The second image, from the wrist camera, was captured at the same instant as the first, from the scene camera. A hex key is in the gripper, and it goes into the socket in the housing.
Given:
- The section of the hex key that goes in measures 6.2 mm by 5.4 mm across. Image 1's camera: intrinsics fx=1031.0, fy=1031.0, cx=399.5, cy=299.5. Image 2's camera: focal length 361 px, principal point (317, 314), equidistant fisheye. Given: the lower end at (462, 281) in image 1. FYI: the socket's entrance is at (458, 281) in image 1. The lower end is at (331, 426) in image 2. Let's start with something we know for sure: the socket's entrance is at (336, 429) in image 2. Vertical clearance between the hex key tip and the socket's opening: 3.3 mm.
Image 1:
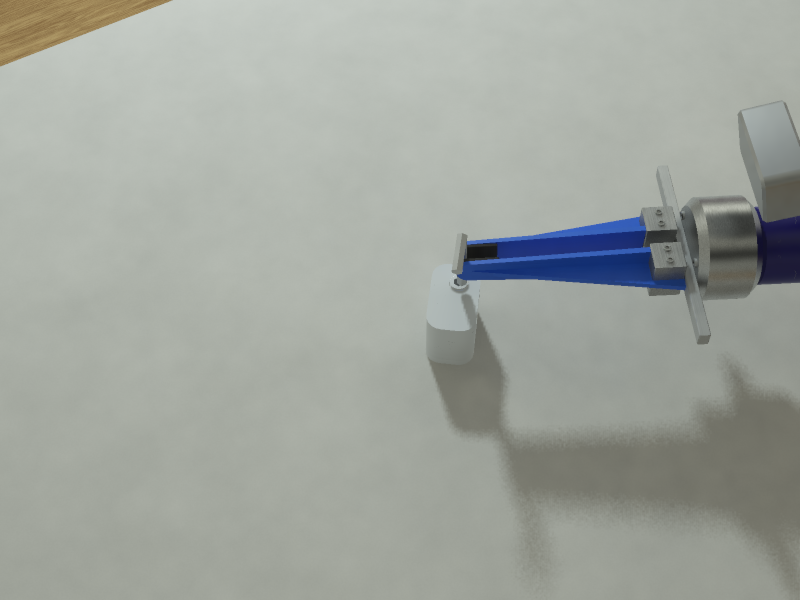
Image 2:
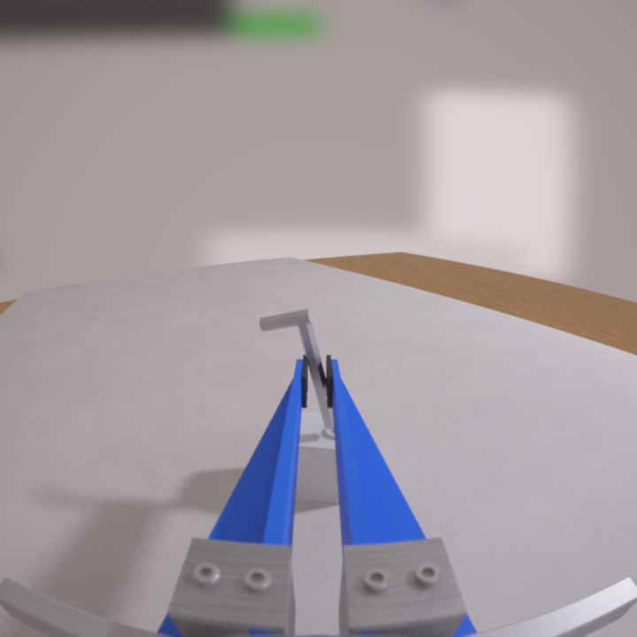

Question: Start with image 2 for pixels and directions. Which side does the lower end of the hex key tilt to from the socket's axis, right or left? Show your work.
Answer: Lower end at (331, 426)
50 mm back along its center line: (304, 322)
If it were straight, that would be at (332, 321)
The difference has a component of 28.3 px left
At about 2.47 px/mm, that's 28.3 / 2.47 = 11.5 mm
Its top leans asin(11.5 / 50) = 13° that way, so its lower end points right
Final answer: right

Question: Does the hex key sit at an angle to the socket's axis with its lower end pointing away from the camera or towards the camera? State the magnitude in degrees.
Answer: 3° towards

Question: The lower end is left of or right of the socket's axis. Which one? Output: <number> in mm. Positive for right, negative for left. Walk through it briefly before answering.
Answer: Lower end at (331, 426), socket at (336, 429)
Gap along the axis ≈ 3.3 mm
Pushed straight in, it lands at (331, 432)
Its miss has a component of 5.3 px left
Scale that way ≈ 2.17 px/mm
Offset = 5.3 / 2.17 = 2.4 mm
Final answer: -2.4

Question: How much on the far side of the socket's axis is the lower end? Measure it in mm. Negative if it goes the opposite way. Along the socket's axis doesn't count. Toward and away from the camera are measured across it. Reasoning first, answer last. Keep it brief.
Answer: Image 2: lower end at (331, 426), socket at (336, 429)
Image 1: lower end at (462, 281), socket at (458, 281)
Let g be the gap along the axis, d the offset away from image 2's camera, and s the offset to the right in image 2
s ≈ -2.4 mm
In image 2 it looks 1.7 mm out along the axis: 0.82 g + 0.58 d + 0.01 s = 1.7
In image 1 it looks 1.9 mm across the axis (right is positive): -1.0 d - 0.06 s = 1.9
Solving: g = 3.3 mm, d = -1.8 mm
Final answer: -1.8
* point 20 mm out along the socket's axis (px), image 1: (460, 260)
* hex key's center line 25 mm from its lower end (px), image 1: (461, 263)
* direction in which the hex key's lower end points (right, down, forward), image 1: [0.06, 0.40, 0.92]
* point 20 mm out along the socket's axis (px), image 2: (337, 392)
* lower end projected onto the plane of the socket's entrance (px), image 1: (462, 285)

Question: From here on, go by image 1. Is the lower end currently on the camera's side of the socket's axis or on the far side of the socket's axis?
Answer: camera's side

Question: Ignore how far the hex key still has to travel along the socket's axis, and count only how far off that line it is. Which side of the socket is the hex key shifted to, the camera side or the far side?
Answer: The camera side, 2.3 mm.
